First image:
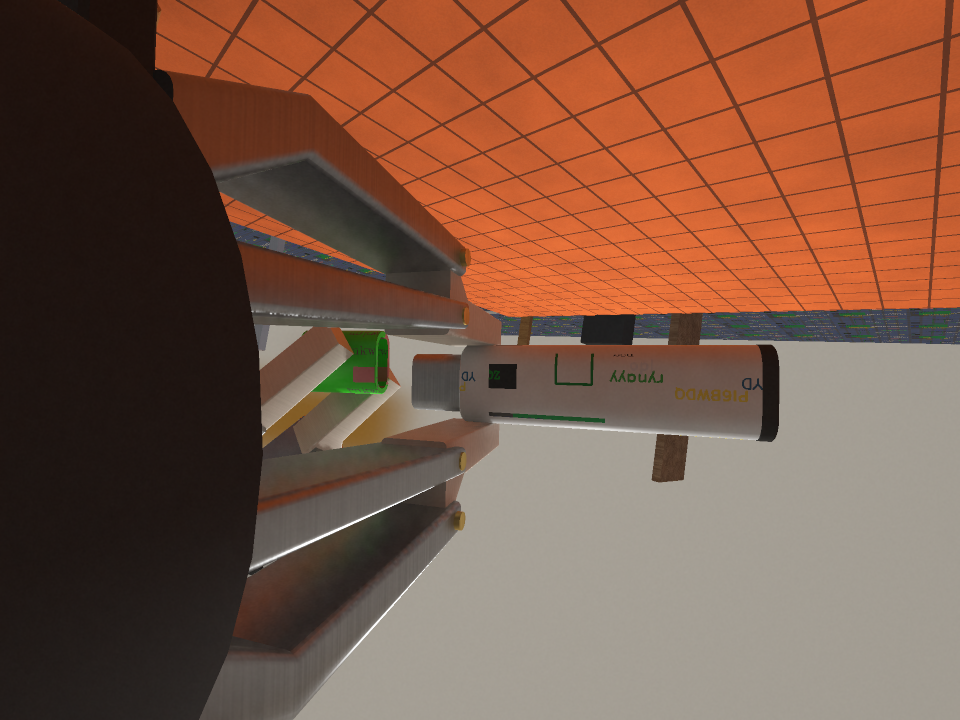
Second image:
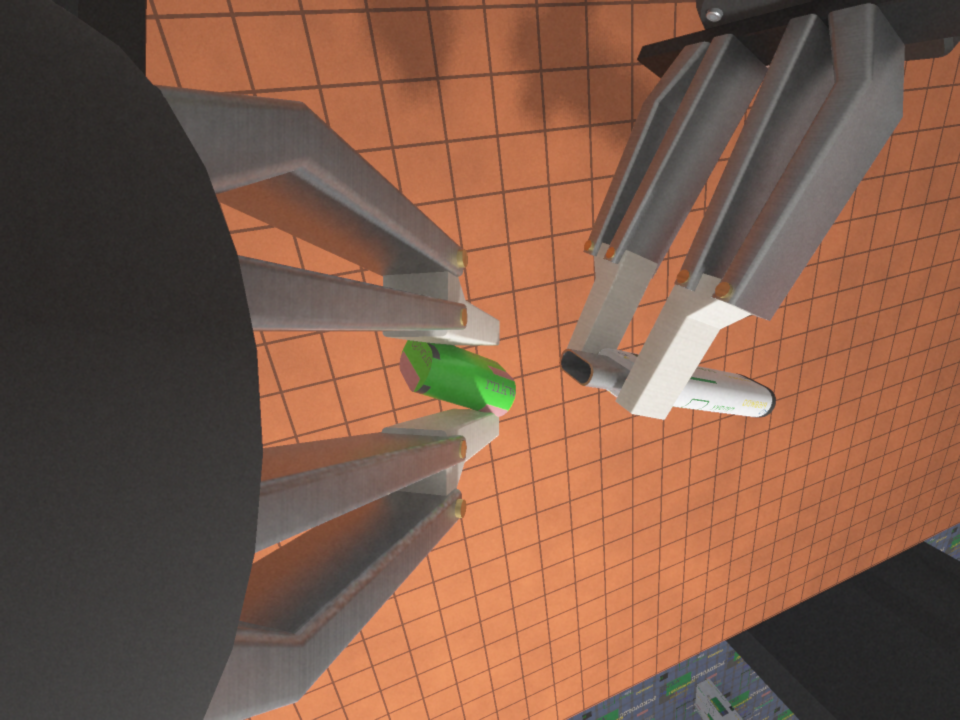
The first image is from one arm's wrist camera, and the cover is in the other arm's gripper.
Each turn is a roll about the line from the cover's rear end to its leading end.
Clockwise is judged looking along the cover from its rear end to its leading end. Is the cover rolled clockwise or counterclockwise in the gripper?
clockwise
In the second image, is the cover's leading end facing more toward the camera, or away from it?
away
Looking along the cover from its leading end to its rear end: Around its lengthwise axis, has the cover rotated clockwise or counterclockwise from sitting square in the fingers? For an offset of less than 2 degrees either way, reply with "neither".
counterclockwise
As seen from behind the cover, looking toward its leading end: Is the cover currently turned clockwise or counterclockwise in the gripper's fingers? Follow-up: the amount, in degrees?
clockwise, 27 degrees
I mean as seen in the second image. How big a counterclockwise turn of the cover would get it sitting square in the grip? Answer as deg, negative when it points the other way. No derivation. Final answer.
27
